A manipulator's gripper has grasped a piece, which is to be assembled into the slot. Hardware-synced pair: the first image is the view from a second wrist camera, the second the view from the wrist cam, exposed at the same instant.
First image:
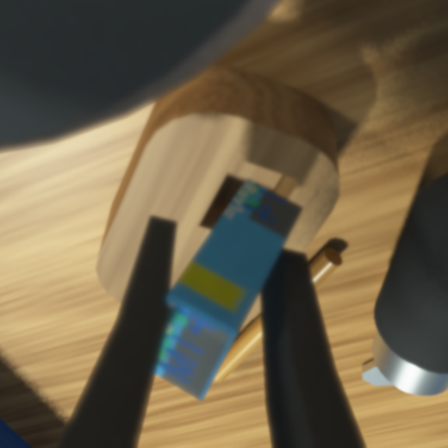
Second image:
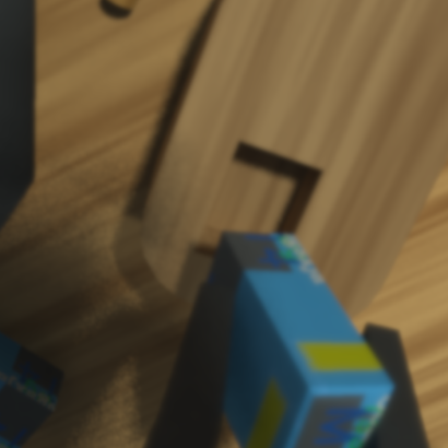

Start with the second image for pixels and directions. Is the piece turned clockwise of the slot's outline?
No.
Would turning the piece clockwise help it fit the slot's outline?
Yes.
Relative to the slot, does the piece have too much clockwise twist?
No.
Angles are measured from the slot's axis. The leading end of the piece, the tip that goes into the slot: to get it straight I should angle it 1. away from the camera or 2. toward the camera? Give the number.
1
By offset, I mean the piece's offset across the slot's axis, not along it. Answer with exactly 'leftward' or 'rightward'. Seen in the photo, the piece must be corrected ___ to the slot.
rightward
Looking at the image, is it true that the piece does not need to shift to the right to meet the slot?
No
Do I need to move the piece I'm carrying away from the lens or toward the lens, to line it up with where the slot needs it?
I need to move it toward the lens.
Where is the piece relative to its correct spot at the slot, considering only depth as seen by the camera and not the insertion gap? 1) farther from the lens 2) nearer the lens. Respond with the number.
1
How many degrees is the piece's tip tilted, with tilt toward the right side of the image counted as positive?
-19°
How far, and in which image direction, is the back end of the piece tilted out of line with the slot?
19° to the right
